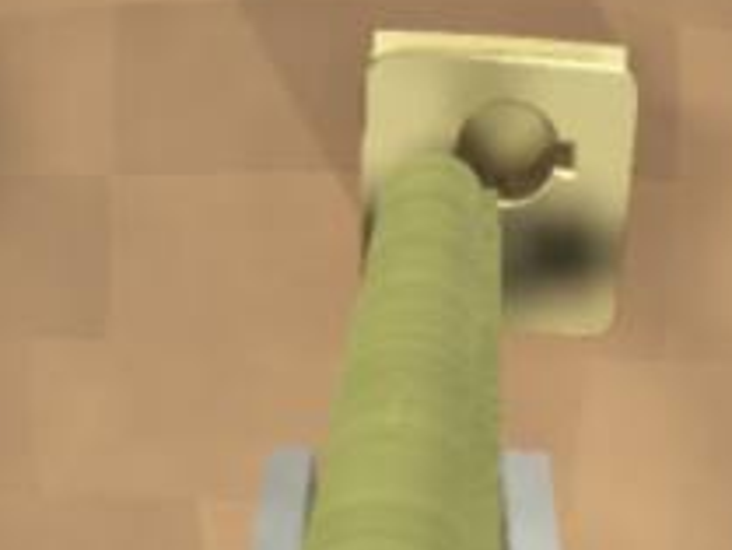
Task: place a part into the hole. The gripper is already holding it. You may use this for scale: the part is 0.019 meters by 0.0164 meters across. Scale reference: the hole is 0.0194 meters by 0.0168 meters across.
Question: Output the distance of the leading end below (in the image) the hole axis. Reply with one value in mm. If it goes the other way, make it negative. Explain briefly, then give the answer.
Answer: Leading end at x=432, y=195, hole at x=506, y=153
Gap along the axis ≈ 2.0 mm
Pushed straight in, it lands at x=433, y=193
Its miss has a component of 40.8 px down in the image
Scale that way ≈ 5.88 px/mm
Offset = 40.8 / 5.88 = 6.9 mm
=> 6.9
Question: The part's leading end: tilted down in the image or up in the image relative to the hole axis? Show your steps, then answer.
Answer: Leading end at x=432, y=195
50 mm back along its center line: x=410, y=374
If it were straight, that would be at x=411, y=279
The difference has a component of 99.2 px down in the image
At about 8.09 px/mm, that's 99.2 / 8.09 = 12.3 mm
Its tail end leans asin(12.3 / 50) = 14° that way, so its leading end points up in the image
=> up
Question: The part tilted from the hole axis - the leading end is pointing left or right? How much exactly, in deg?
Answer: 0 degrees
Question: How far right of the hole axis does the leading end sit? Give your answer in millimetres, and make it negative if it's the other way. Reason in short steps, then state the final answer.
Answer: Leading end at x=432, y=195, hole at x=506, y=153
Gap along the axis ≈ 2.0 mm
Pushed straight in, it lands at x=433, y=193
Its miss has a component of 73.0 px left
Scale that way ≈ 6.06 px/mm
Offset = 73.0 / 6.06 = 12.0 mm
=> -12.0
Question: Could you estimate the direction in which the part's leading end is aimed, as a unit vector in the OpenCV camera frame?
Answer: [0.05, -0.66, 0.75]
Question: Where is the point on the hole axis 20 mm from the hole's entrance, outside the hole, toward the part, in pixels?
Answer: x=510, y=173
